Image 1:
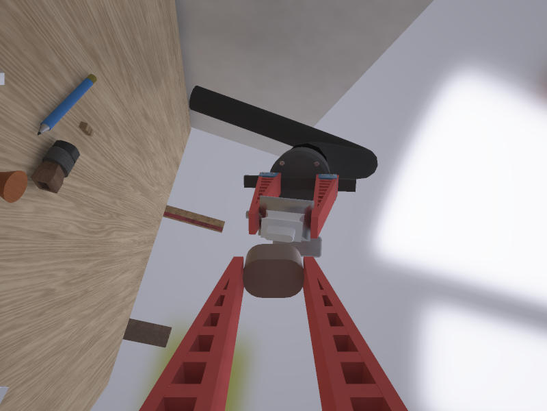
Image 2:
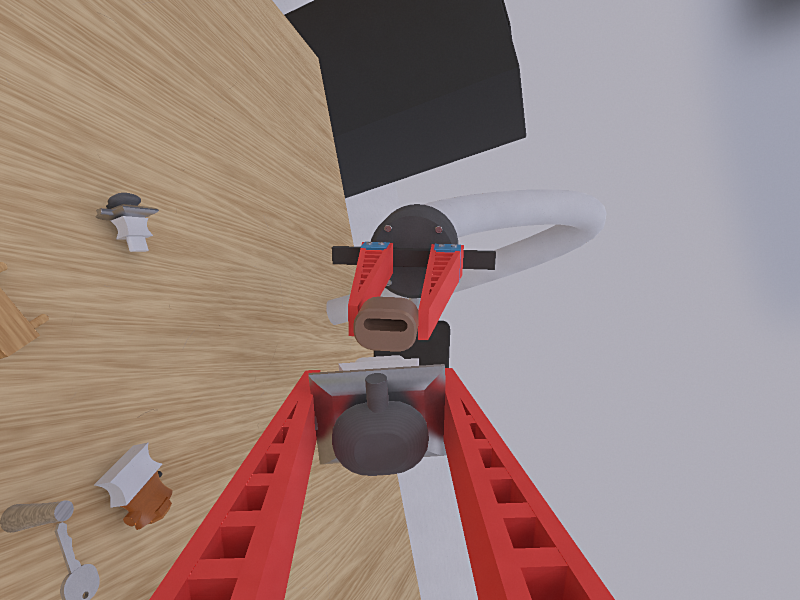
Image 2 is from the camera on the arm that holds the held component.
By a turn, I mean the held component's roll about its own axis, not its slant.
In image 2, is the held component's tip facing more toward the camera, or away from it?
Away
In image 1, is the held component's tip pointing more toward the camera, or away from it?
Toward
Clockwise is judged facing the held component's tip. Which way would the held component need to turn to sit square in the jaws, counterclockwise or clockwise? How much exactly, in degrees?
Counterclockwise, 3.2 deg
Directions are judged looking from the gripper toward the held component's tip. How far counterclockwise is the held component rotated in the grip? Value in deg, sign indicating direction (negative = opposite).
3.2
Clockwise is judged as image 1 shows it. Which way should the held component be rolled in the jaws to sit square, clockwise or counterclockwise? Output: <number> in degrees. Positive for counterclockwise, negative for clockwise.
3.2
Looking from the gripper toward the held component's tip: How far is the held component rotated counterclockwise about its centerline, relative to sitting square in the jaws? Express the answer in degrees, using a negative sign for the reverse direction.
3.2
